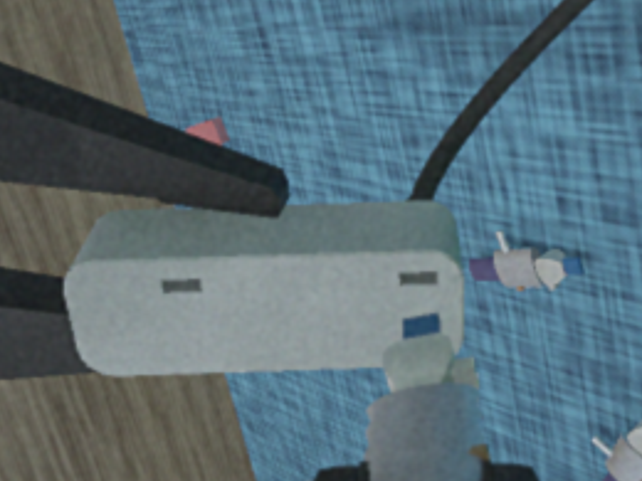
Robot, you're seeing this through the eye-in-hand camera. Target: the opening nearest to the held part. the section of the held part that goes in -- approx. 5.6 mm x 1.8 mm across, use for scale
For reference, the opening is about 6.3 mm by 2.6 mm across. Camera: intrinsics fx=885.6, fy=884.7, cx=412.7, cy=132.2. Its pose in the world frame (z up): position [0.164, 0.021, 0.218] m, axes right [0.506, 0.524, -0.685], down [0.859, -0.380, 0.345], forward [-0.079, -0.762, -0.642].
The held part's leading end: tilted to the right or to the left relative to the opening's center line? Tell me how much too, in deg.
right, 1 degree

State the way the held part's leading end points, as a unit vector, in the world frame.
[-0.43, -0.54, -0.73]

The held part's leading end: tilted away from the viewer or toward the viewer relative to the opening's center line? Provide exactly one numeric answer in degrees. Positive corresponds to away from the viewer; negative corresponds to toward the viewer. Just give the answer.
2

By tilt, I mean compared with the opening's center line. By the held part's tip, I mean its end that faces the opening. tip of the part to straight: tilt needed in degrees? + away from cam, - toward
-2°

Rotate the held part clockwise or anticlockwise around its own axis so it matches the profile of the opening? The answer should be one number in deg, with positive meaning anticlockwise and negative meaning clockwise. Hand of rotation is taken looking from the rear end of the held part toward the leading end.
-12

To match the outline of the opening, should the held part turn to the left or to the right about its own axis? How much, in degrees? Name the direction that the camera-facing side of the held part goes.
right, 12 degrees

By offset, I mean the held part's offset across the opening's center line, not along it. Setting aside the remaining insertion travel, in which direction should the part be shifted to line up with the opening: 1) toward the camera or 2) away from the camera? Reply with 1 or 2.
1

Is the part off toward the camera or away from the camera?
away from the camera
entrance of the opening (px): [418, 278]
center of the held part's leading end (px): [421, 319]
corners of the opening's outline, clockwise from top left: [399, 272], [438, 271], [438, 284], [399, 285]
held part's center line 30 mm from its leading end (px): [424, 467]
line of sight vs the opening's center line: 35 degrees
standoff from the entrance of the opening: 9.2 mm
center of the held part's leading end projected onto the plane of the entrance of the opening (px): [419, 284]
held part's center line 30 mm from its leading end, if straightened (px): [430, 472]
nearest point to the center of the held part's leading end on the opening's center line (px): [420, 313]
